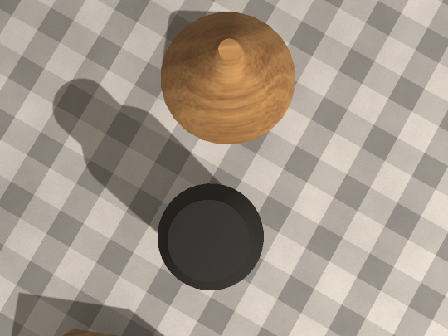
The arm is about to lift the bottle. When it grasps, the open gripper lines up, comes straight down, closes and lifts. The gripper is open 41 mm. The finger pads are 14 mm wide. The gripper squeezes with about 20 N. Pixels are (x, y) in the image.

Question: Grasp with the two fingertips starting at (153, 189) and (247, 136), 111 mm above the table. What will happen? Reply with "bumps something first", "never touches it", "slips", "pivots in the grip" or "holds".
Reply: never touches it
